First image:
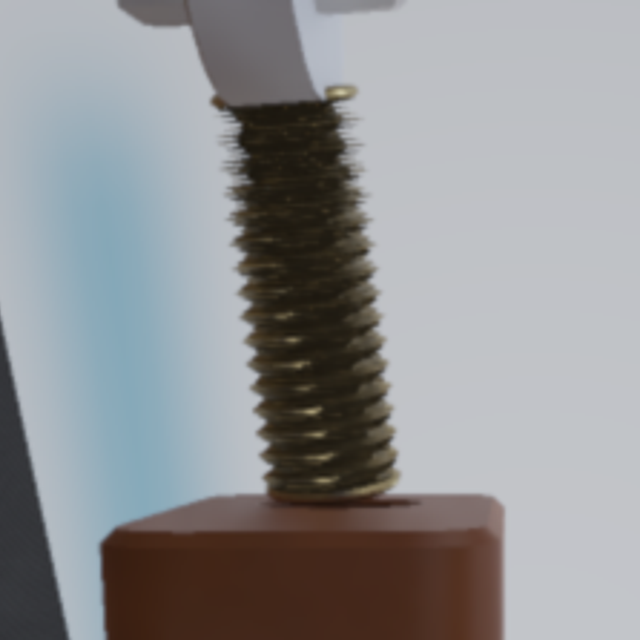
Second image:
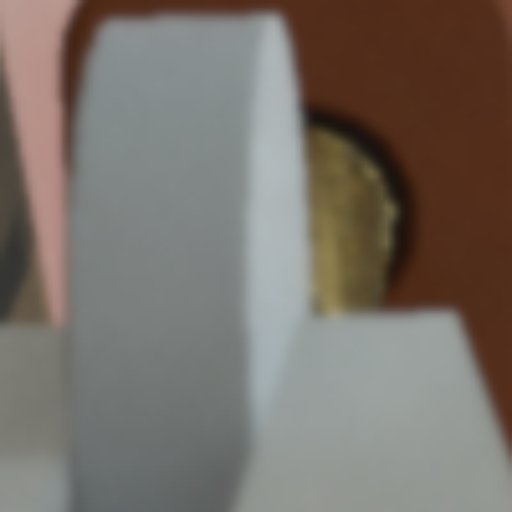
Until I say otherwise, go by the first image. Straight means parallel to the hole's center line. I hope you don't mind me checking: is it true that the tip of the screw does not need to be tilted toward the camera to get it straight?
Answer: No
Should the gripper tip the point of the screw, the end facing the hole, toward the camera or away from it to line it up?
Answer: Toward the camera
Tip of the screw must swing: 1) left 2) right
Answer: 1
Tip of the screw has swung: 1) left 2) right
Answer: 2
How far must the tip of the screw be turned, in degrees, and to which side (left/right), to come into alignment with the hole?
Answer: 5 degrees, left
